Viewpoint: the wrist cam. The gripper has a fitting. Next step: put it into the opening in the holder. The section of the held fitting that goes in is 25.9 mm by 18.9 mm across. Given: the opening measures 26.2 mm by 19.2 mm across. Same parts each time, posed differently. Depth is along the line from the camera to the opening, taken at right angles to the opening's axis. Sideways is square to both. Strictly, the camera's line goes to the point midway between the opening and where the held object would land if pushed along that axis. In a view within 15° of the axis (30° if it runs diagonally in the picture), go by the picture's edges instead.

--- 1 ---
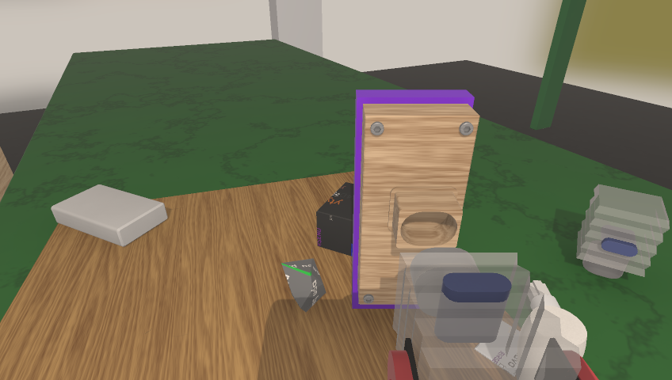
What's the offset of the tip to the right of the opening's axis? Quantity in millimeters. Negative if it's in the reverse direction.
0.0

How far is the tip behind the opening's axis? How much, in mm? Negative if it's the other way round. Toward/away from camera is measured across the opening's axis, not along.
0.0

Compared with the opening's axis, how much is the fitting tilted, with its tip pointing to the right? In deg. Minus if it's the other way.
0.0

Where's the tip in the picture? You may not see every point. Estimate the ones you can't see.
[441, 265]

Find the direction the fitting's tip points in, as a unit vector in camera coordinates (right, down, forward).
[0.00, -0.50, 0.87]

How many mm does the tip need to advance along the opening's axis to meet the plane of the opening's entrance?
25.3 mm

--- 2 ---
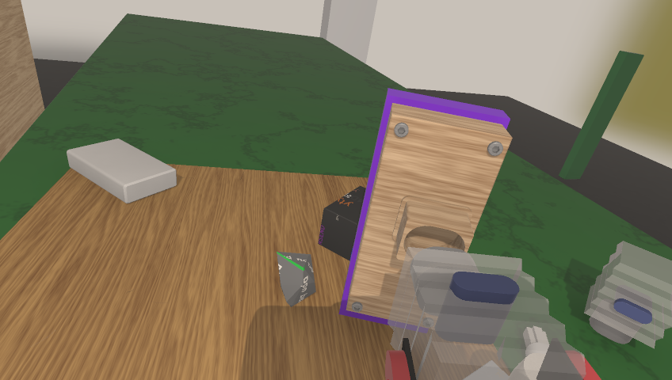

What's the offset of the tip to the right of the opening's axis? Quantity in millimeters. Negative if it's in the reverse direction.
1.8

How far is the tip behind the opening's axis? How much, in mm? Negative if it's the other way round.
0.8

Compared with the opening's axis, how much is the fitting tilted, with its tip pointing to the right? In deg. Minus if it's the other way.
-7.1

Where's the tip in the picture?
[441, 265]

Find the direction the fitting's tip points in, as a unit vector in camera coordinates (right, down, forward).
[0.00, -0.50, 0.87]

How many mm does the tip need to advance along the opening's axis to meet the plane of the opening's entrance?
12.4 mm

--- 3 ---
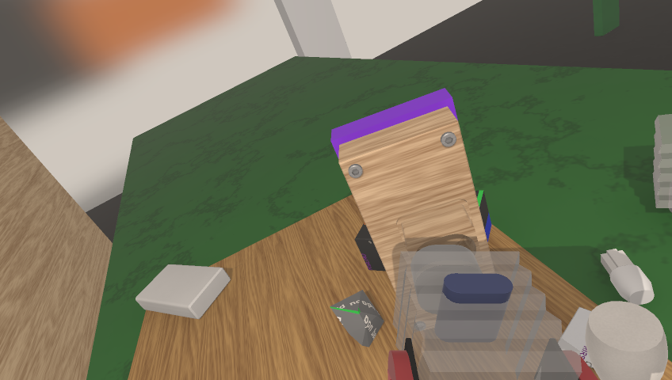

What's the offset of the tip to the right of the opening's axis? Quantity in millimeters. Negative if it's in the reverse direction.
-2.1

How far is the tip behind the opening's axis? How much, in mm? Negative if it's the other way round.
-3.9

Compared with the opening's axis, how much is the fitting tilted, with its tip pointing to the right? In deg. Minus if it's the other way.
-0.2

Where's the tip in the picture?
[442, 262]

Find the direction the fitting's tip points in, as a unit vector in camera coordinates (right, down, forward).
[0.00, -0.53, 0.85]

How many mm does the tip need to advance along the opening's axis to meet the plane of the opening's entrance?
8.2 mm

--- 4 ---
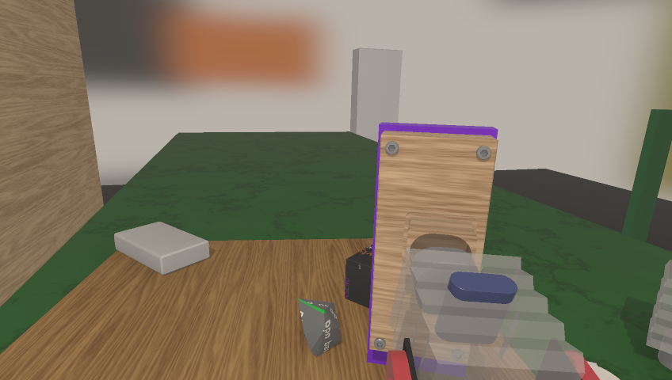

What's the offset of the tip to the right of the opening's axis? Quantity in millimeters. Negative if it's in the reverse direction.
0.0

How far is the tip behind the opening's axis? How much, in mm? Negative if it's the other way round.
0.0

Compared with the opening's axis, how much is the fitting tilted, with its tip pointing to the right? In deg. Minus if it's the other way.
-8.6

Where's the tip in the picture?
[441, 265]

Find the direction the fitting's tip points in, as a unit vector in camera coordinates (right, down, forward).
[0.00, -0.50, 0.87]

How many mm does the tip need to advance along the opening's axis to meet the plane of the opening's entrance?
10.0 mm

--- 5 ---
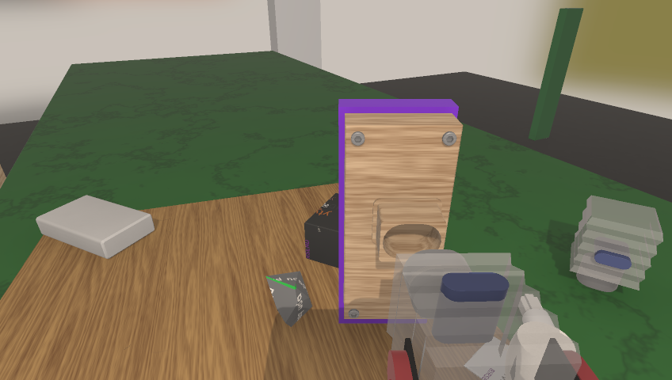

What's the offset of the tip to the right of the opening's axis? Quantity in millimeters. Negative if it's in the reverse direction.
5.6

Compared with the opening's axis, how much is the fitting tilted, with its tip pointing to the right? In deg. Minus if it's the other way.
-3.2

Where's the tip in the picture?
[433, 267]

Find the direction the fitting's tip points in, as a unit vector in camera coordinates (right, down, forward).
[-0.06, -0.47, 0.88]

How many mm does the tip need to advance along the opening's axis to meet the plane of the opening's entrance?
17.9 mm

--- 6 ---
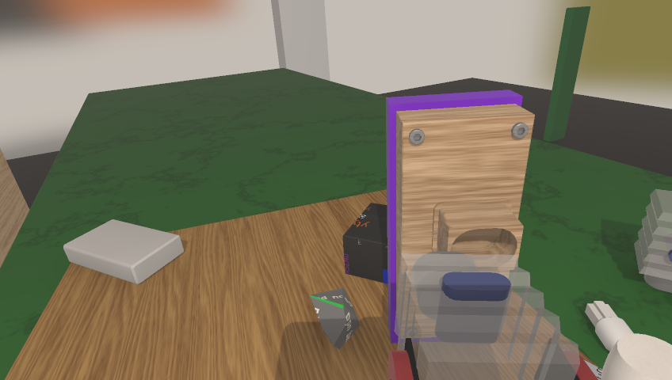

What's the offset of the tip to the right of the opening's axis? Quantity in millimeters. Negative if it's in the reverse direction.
-17.8

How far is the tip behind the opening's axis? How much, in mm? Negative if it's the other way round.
1.5

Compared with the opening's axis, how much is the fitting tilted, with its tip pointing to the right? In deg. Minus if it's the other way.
1.1

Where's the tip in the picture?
[443, 269]

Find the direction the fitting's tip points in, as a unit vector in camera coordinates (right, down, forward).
[0.02, -0.45, 0.89]

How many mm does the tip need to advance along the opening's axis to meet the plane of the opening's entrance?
0.4 mm

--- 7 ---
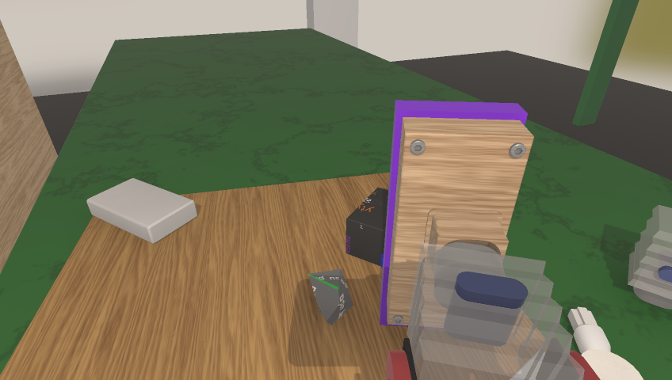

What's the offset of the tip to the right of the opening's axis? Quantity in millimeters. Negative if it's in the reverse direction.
-1.0

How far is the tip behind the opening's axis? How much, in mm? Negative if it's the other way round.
-6.3

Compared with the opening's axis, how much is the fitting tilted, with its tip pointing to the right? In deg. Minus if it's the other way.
6.8

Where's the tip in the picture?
[467, 261]

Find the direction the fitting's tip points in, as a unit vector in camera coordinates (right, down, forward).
[0.20, -0.54, 0.82]

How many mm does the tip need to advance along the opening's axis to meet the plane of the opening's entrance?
8.7 mm
